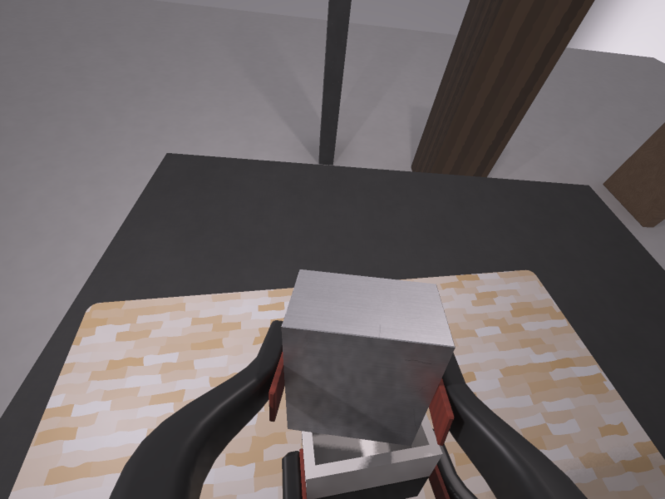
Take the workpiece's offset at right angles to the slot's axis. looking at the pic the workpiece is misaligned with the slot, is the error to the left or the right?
to the left
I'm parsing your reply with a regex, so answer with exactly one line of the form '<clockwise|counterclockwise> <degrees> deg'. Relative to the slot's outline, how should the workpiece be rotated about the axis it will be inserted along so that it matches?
counterclockwise 15 deg
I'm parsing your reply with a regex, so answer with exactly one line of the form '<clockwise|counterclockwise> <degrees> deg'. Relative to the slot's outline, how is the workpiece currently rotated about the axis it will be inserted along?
clockwise 15 deg
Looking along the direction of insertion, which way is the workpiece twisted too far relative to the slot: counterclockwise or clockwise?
clockwise
